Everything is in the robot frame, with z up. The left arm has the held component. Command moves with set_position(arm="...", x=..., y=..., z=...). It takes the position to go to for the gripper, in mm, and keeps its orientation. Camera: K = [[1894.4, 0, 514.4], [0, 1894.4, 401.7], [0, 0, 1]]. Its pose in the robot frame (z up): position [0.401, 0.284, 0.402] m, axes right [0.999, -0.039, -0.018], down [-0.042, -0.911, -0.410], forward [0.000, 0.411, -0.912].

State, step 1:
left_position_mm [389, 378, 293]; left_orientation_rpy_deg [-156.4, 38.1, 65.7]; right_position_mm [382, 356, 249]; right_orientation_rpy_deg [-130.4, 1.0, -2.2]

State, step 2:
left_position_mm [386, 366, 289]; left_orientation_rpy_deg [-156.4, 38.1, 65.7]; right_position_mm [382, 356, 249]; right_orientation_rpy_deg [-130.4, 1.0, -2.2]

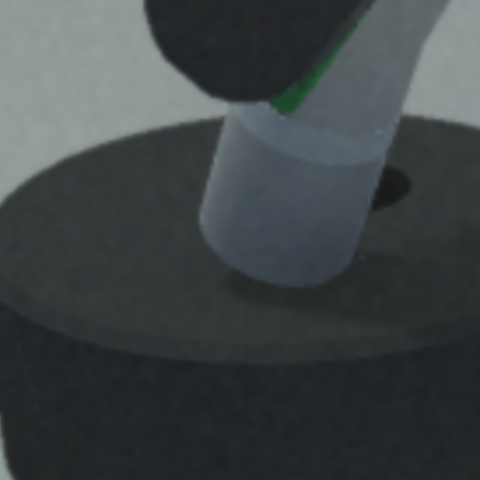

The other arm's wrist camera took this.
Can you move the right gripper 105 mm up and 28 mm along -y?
set_position(arm="right", x=382, y=328, z=354)
